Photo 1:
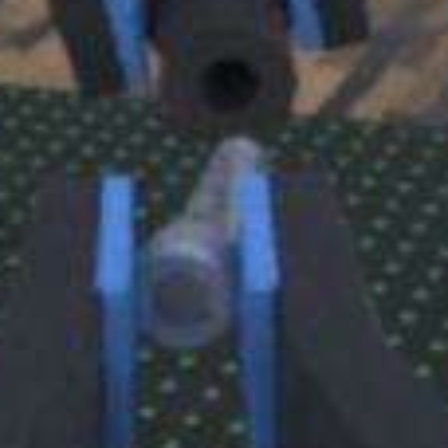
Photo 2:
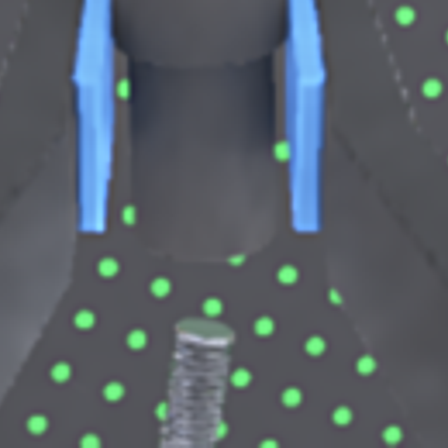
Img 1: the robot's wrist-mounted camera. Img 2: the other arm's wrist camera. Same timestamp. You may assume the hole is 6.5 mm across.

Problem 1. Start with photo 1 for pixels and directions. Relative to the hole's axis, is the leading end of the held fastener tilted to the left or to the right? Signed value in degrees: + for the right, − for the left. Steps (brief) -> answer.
Leading end at (240,165)
30 mm back along its center line: (186,288)
If it were straight, that would be at (262,327)
The difference has a component of 70.2 px to the left
At about 11.89 px/mm, that's 70.2 / 11.89 = 5.9 mm
Its tail end leans asin(5.9 / 30) = 11° that way, so its leading end points to the right
=> +11
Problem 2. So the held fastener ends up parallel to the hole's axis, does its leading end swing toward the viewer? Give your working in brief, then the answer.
Leading end at (240,165)
30 mm back along its center line: (186,288)
If it were straight, that would be at (262,327)
The difference has a component of 43.4 px toward the viewer
At about 10.78 px/mm, that's 43.4 / 10.78 = 4.0 mm
Its tail end leans asin(4.0 / 30) = 8° that way, so its leading end points away from the viewer
=> yes
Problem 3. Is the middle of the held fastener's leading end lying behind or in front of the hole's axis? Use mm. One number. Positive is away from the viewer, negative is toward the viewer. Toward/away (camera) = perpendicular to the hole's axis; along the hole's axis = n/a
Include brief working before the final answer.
Photo 1: leading end at (240,165), hole at (229,86)
Photo 2: leading end at (205,328), hole at (205,228)
Let g be the gap along the axis, d the offset away from photo 1's camera, and s the offset to the right in photo 1
s ≈ 0.0 mm
In photo 1 it looks 7.8 mm out along the axis: 0.41 g + 0.91 d = 7.8
In photo 2 it looks 9.6 mm out along the axis: 0.9 g - 0.44 d - 0.03 s = 9.6
Solving: g = 12.2 mm, d = 3.1 mm
=> +3.1
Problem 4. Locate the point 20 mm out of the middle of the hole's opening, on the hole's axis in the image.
(241,173)
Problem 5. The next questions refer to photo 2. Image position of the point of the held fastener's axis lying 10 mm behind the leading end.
(190,427)
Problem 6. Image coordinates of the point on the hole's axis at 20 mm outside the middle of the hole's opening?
(211,419)
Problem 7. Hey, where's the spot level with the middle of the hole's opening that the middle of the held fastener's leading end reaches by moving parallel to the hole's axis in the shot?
(202,214)
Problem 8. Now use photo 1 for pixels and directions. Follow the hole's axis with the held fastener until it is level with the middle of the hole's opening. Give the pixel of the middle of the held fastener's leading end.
(233,113)
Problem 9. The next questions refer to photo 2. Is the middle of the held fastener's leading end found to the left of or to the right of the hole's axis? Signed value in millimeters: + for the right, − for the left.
-0.3
